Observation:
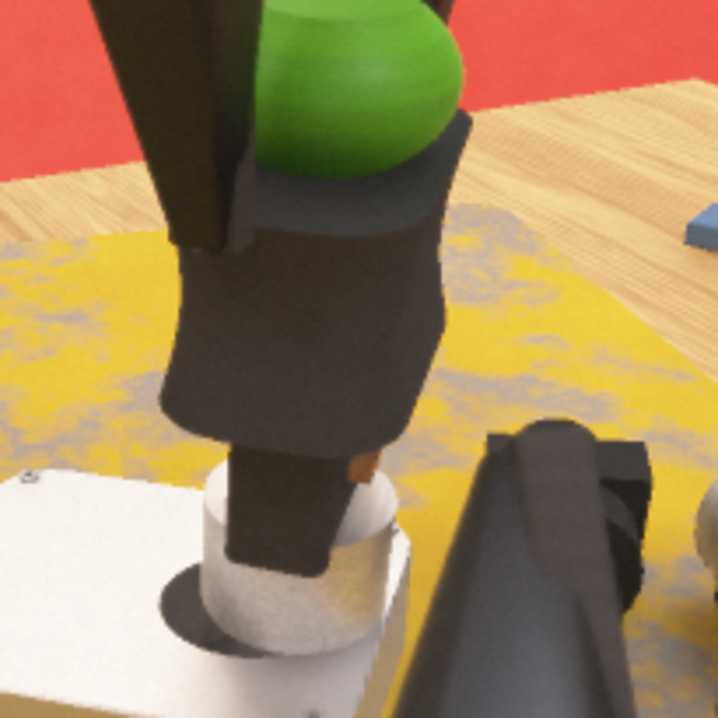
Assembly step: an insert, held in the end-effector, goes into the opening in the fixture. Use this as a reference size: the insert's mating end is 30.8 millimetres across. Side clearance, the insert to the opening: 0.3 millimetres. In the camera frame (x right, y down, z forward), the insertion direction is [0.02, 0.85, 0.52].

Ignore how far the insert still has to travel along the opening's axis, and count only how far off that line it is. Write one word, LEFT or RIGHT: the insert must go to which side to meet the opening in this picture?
LEFT
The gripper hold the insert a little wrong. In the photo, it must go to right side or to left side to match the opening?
Left side
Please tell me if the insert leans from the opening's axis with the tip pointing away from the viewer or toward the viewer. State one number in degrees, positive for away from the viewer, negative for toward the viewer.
+3
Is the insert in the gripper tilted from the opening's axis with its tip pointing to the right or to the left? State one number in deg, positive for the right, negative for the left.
-2
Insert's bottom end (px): (292, 599)
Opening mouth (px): (250, 602)
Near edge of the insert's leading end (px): (292, 654)
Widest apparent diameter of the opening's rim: 185 px
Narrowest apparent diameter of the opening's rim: 104 px
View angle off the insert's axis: 53 degrees
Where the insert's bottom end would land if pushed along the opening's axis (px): (292, 605)
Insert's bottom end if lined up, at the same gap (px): (250, 597)
